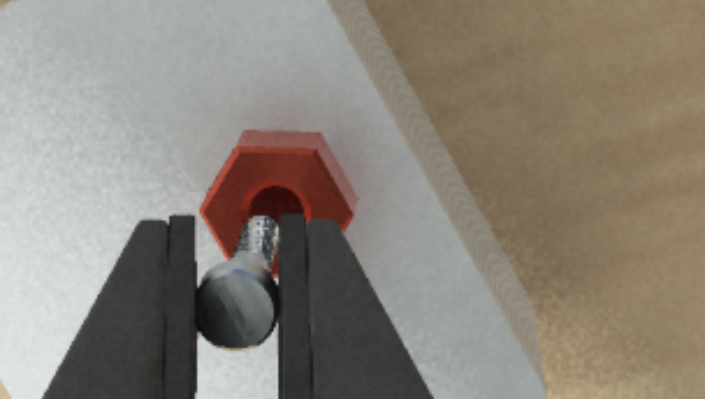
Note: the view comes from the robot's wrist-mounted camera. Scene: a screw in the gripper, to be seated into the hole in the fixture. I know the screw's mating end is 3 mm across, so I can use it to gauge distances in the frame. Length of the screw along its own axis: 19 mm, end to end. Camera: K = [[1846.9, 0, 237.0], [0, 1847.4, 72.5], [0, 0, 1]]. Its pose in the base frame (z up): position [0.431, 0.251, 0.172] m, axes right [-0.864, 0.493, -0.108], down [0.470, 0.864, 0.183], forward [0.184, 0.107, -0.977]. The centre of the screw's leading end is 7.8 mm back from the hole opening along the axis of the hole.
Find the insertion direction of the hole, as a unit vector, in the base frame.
[0.00, 0.00, -1.00]
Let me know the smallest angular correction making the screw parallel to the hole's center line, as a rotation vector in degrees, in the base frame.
[0, 0, 0]
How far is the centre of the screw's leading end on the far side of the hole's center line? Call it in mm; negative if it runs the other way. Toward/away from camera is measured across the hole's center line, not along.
-0.4
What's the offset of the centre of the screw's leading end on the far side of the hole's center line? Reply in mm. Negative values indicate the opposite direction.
-0.4
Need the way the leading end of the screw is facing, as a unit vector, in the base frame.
[0.00, 0.00, -1.00]
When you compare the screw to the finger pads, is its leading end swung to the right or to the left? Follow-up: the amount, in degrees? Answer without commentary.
6° right
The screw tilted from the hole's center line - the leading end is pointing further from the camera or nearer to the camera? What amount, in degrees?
0°
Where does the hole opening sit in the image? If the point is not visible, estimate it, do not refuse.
(275, 214)
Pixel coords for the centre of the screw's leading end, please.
(261, 234)
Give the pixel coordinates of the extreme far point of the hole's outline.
(266, 239)
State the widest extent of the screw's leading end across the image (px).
40
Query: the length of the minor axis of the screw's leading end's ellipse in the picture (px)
38
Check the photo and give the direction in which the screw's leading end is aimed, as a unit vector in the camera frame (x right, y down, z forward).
[0.11, -0.19, 0.98]
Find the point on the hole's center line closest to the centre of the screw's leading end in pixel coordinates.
(266, 241)
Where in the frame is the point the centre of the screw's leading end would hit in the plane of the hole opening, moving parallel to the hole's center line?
(270, 207)
